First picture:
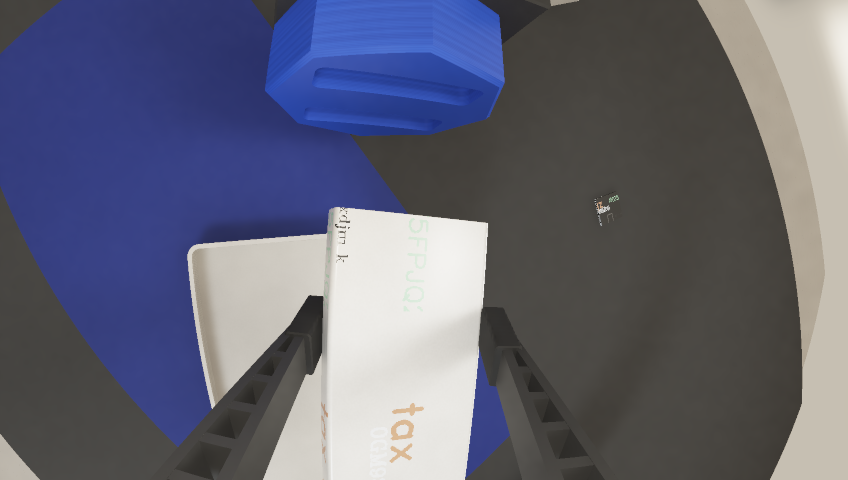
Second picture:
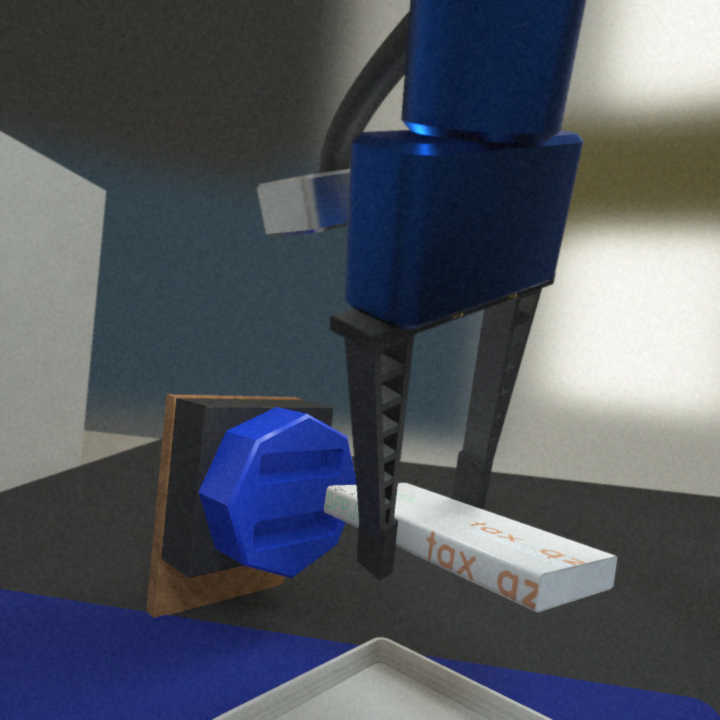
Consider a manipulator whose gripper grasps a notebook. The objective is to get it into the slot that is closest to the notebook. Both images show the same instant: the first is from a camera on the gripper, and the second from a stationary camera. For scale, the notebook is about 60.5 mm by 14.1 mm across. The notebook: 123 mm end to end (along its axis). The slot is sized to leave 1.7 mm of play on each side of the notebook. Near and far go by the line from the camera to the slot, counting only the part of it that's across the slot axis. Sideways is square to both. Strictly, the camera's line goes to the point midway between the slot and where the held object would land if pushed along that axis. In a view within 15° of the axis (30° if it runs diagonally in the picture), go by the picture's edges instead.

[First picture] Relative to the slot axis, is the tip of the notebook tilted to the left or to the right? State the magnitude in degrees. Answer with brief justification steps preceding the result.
Tip at (411, 216)
50 mm back along its center line: (403, 348)
If it were straight, that would be at (411, 348)
The difference has a component of 8.6 px to the left
At about 2.64 px/mm, that's 8.6 / 2.64 = 3.3 mm
Its tail end leans asin(3.3 / 50) = 4° that way, so its tip points to the right
Final answer: right, 4 deg

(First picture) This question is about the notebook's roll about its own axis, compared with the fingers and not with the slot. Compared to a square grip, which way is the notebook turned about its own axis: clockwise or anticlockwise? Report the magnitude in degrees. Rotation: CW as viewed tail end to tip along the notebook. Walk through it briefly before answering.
Across its tip, its midline runs from (331, 208) to (479, 223)
Square in the fingers, that would run from (331, 211) to (491, 222)
So it's rolled about 23° clockwise
Final answer: clockwise, 23 deg

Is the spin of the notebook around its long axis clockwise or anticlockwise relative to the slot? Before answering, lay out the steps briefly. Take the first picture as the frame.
Across its tip, its midline runs from (331, 208) to (479, 223)
Matched to the slot, that would run from (330, 208) to (481, 223)
So it's rolled about 3° clockwise
Final answer: clockwise

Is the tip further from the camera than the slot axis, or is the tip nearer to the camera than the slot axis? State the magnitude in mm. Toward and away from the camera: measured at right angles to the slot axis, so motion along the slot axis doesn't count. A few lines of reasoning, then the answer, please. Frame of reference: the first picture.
The first picture: tip at (411, 216), slot at (399, 87)
The second picture: tip at (368, 497), slot at (304, 465)
Let g be the gap along the axis, d the offset away from the first picture's camera, and s the offset to the right in the first picture
s ≈ 4.7 mm
In the first picture it looks 47.4 mm out along the axis: 0.91 g + 0.41 d - 0.01 s = 47.4
In the second picture it looks 5.6 mm across the axis (down is positive): 0.81 d - 0.59 s = 5.6
Solving: g = 47.5 mm, d = 10.3 mm
Final answer: further, 10.3 mm

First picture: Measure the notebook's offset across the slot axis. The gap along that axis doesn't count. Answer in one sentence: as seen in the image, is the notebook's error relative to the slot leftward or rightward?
Its error is rightward.

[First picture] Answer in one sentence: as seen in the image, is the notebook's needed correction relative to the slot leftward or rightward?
Its needed correction is leftward.
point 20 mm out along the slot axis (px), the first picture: (399, 137)
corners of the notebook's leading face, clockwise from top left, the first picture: (328, 210), (335, 206), (489, 223), (470, 224)
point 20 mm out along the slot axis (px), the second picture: (326, 472)
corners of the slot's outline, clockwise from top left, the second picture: (261, 453), (344, 448), (341, 475), (258, 484)
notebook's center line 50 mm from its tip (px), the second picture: (437, 524)
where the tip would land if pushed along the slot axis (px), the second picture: (312, 478)
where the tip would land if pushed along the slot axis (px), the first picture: (412, 97)

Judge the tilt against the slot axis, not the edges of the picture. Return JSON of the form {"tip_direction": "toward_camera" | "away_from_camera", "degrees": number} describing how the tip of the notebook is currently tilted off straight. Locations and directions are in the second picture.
{"tip_direction": "away_from_camera", "degrees": 3}

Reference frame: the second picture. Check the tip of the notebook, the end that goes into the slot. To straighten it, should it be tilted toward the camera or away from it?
Toward the camera
